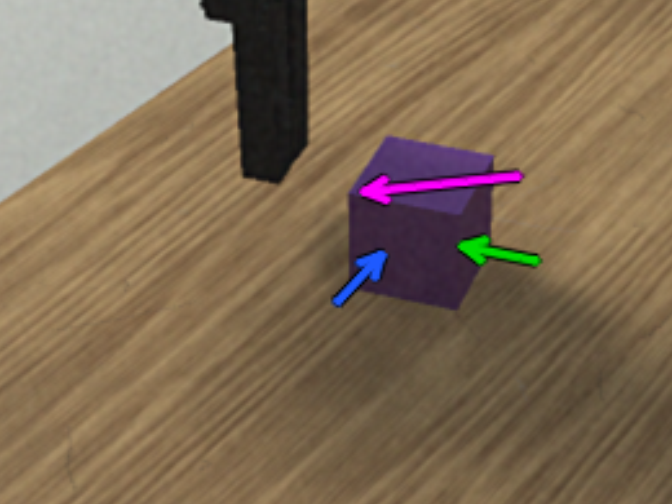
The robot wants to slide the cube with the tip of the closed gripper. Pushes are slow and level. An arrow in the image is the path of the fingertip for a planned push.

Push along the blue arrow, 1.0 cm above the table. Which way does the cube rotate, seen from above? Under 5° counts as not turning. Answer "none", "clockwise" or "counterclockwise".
clockwise
